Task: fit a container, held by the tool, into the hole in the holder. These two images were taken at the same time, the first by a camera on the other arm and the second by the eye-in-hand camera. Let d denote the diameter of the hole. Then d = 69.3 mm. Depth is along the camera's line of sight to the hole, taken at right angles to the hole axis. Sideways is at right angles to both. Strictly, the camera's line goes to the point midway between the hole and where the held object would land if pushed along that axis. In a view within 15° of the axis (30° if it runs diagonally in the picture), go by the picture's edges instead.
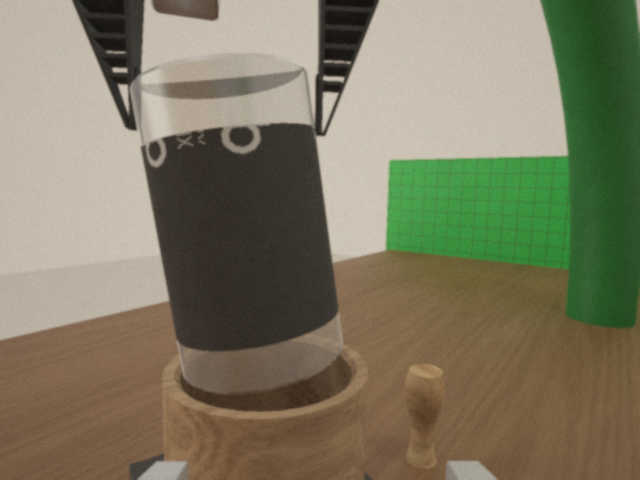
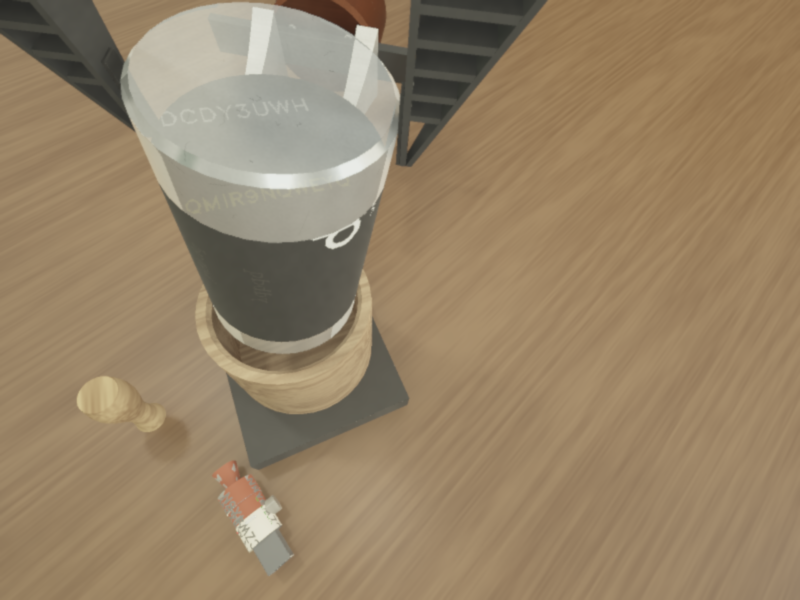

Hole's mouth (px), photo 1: [268, 365]
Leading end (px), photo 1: [265, 356]
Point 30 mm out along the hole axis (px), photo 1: [268, 294]
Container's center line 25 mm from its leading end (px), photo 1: [256, 297]
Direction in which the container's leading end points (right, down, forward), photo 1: [0.13, 0.98, 0.13]
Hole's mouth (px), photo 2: [285, 300]
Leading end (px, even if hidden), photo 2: [286, 290]
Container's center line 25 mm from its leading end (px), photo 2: [284, 262]
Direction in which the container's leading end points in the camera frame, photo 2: [-0.21, 0.44, 0.87]
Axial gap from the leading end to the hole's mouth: 5 mm
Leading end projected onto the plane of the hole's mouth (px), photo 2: [288, 295]
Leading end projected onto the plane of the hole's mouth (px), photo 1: [265, 367]

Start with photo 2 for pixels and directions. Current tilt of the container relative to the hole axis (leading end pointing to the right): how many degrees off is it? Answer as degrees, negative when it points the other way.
-8

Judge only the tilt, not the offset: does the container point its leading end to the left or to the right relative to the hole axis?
Left

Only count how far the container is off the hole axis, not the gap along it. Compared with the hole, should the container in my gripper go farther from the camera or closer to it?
It should go closer to the camera.

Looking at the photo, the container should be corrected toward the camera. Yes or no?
Yes

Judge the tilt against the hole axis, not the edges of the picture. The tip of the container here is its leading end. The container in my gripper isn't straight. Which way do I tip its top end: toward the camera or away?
Away from the camera.

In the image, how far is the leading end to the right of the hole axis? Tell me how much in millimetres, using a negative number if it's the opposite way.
+2

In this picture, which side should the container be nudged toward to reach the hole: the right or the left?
It should be nudged toward the left.

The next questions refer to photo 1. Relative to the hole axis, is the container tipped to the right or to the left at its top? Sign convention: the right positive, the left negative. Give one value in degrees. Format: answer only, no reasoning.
-9

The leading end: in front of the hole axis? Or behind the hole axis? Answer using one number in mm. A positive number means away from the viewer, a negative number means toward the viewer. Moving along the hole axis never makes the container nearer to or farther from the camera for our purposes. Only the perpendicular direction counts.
-3
